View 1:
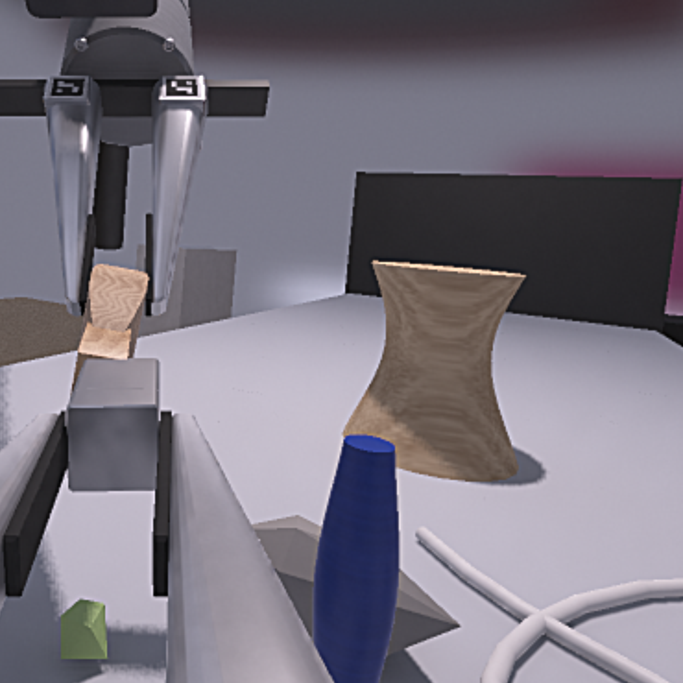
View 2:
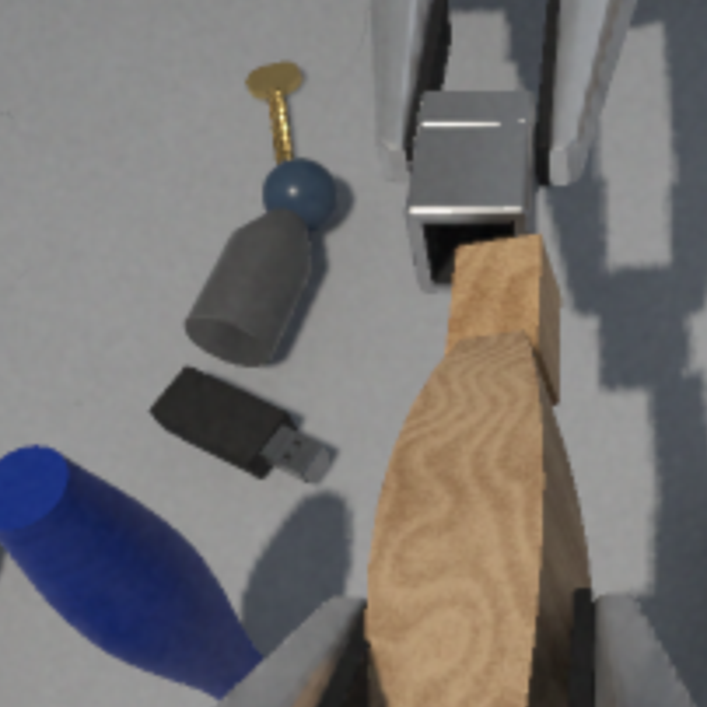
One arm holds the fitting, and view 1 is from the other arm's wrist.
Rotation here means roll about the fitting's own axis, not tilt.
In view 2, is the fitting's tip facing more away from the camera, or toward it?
away

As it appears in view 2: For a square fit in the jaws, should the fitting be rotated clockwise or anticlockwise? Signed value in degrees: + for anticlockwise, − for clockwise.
-11
